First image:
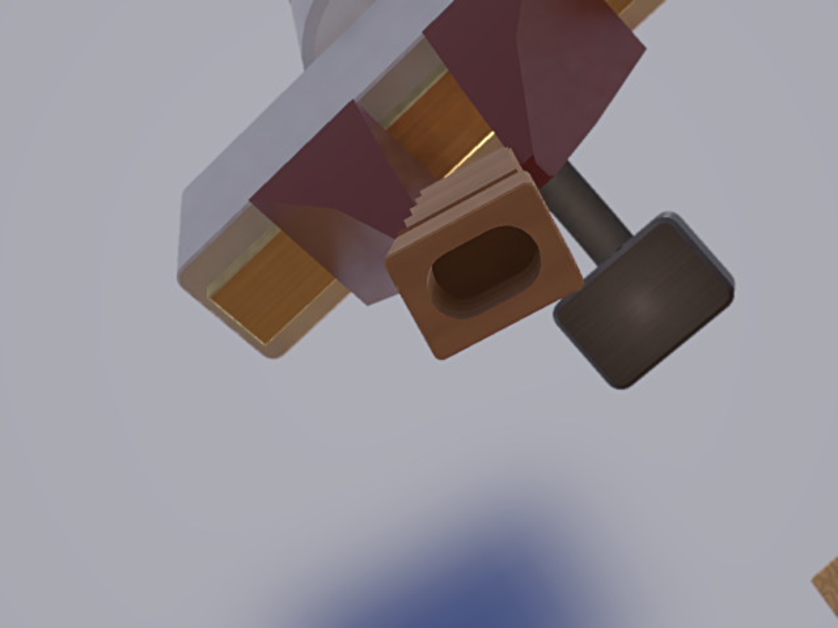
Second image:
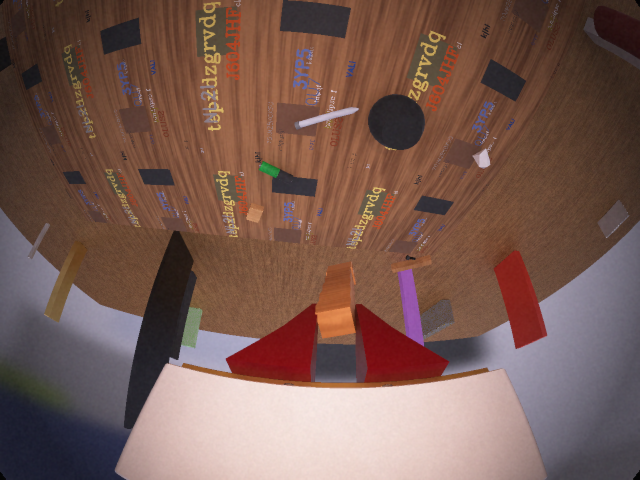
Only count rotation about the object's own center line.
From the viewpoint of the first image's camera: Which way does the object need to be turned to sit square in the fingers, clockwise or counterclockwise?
counterclockwise
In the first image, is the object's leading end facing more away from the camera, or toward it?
toward
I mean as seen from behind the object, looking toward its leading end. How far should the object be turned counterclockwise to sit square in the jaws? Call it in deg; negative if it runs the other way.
-15
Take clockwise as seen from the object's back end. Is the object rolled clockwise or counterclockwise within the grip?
counterclockwise
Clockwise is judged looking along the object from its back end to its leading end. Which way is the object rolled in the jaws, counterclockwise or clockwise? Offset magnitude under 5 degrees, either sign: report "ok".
counterclockwise
